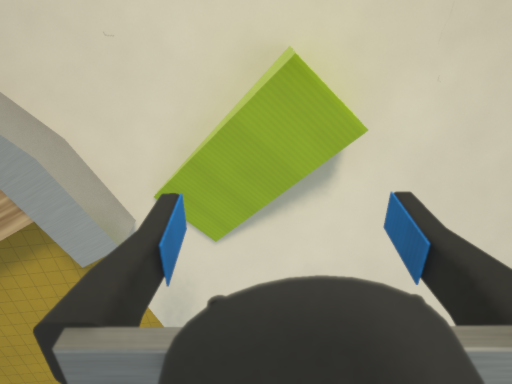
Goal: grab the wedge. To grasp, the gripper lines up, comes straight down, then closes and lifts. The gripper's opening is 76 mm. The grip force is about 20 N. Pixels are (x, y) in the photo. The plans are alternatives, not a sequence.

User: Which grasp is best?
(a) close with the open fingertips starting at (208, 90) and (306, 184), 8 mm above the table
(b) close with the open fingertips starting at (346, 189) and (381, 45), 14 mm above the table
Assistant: (a)
